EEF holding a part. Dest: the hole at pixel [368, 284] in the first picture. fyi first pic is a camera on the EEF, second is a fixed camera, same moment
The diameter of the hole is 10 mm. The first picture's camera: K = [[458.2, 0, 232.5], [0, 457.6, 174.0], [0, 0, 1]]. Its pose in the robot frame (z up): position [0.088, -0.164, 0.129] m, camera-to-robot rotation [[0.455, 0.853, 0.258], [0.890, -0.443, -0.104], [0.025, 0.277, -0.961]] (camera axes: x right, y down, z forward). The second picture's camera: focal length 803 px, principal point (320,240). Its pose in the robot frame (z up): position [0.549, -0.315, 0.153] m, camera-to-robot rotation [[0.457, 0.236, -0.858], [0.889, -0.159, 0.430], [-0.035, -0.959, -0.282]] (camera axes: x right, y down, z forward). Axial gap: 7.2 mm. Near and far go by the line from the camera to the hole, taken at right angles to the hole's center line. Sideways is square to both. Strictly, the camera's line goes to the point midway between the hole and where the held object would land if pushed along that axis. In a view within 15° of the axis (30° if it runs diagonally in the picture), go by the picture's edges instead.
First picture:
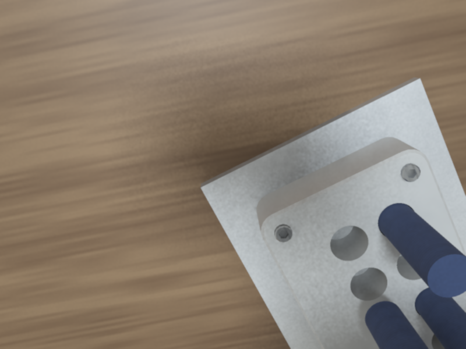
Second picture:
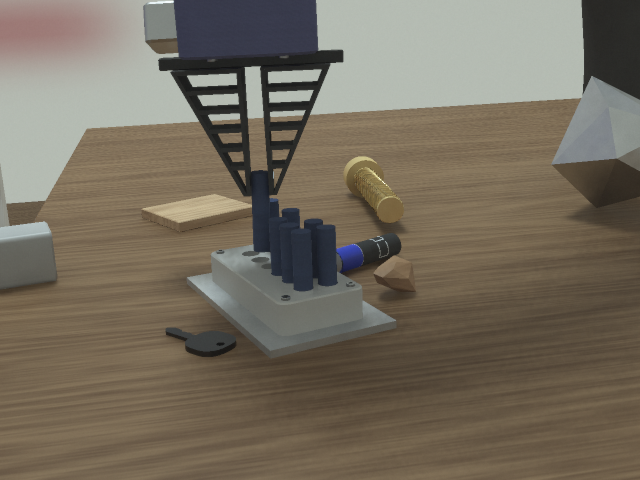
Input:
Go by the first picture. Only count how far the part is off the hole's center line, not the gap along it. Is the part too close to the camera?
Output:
No.
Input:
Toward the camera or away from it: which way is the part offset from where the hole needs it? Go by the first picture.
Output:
Away
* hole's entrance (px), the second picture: (260,259)
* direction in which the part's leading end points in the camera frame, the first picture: [-0.05, -0.28, 0.96]
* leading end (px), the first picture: (383,317)
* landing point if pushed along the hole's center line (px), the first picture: (374,301)
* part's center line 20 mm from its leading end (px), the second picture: (261,213)
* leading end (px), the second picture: (262,249)
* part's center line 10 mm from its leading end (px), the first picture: (398,341)
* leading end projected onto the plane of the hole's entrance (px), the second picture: (263,262)
